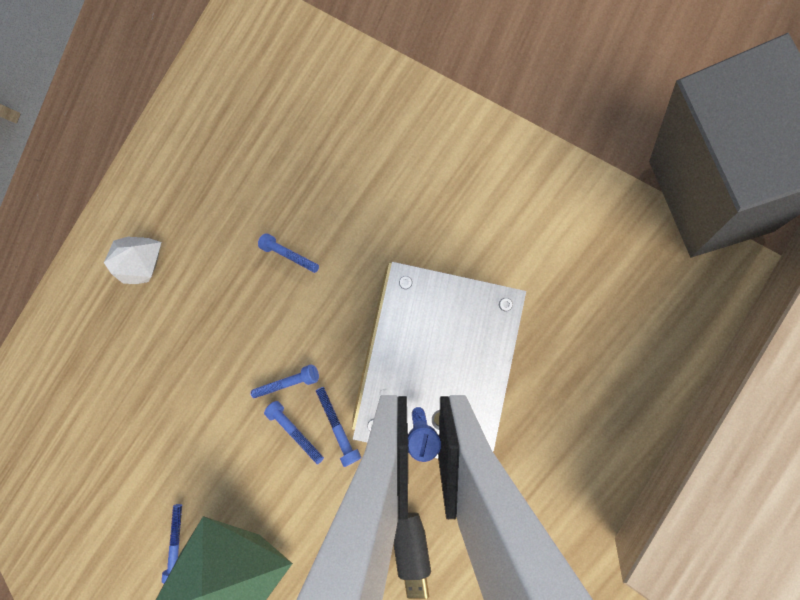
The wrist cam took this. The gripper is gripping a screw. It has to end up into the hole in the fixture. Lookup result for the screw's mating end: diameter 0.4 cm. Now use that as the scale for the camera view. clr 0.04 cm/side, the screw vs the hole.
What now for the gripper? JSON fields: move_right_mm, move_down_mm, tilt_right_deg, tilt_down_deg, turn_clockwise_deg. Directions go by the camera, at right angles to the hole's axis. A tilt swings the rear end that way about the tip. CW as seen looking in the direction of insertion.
{"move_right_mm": 7.5, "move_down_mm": 3.4, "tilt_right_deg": 0, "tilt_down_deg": -2, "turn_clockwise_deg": 0}
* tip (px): (418, 413)
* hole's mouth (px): (441, 420)
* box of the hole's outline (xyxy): [434, 412, 449, 427]
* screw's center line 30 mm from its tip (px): (423, 444)
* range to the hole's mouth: 14.3 cm
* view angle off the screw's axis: 13°
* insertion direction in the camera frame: [0.00, 0.05, 1.00]
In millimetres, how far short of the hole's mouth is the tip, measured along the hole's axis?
Can't tell exactly when looking along the axis: about 4 to 19 mm. A look from the side would settle it.
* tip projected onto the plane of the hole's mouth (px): (417, 408)
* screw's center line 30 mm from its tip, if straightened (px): (423, 440)
